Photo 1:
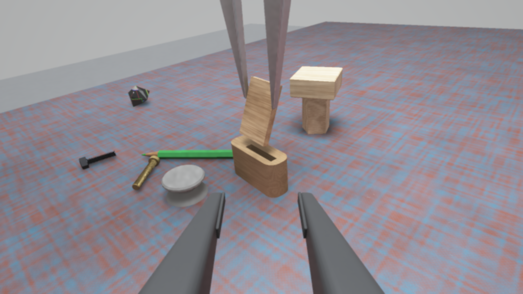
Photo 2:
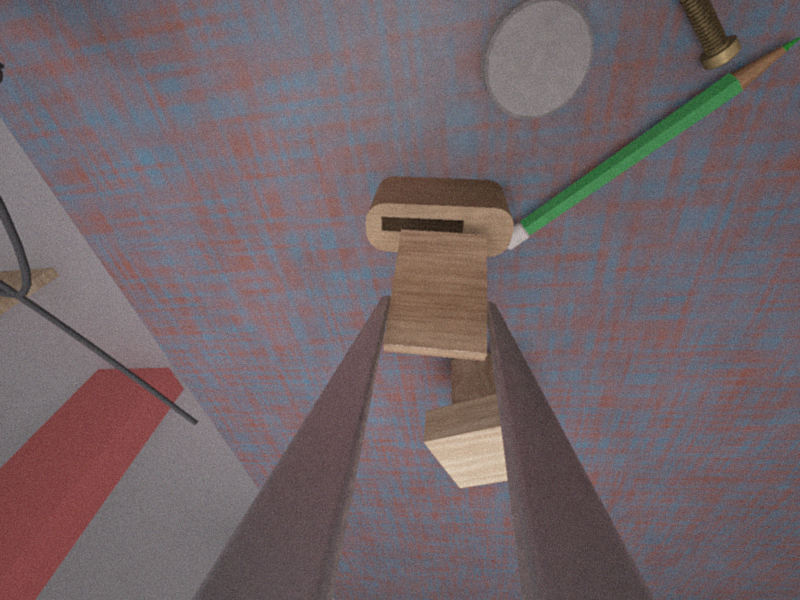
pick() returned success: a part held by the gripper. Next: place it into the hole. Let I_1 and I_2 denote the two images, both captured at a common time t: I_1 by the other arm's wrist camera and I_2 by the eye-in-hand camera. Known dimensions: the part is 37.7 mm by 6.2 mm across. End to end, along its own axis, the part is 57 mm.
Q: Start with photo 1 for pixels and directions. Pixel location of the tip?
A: [253, 139]

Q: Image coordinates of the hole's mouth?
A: [260, 152]

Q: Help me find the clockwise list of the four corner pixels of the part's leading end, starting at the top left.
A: [239, 132], [244, 132], [267, 146], [262, 146]

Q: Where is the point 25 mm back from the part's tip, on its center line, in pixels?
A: [258, 114]

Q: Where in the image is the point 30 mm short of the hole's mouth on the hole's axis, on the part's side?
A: [258, 124]

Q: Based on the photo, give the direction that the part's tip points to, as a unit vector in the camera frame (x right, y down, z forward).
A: [-0.22, 0.93, 0.30]

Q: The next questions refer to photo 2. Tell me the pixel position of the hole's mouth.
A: [422, 225]

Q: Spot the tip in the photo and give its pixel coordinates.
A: [443, 236]

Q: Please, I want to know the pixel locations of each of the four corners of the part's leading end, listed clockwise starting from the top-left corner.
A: [401, 229], [486, 234], [484, 244], [401, 238]

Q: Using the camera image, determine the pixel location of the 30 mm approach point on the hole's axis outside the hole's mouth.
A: [418, 257]

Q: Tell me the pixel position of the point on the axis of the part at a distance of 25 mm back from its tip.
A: [439, 281]

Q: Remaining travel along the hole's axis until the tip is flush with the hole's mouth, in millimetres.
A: 10.8 mm

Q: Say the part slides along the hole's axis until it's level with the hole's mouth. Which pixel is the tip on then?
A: [443, 226]

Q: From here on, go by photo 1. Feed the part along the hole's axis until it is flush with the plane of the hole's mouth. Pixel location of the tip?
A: [253, 148]

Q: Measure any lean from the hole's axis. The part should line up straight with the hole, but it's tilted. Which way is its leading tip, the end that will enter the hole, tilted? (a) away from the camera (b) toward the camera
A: b

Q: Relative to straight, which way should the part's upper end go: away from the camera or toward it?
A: Its upper end should go toward the camera.

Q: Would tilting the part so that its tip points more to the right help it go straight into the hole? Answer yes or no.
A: yes

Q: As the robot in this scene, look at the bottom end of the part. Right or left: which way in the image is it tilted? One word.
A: left

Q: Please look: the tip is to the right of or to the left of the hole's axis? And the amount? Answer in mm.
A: 6.1 mm left

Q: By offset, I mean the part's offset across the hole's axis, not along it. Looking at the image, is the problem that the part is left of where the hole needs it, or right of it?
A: It's left of it.

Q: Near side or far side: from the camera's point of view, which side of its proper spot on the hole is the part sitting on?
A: Far side
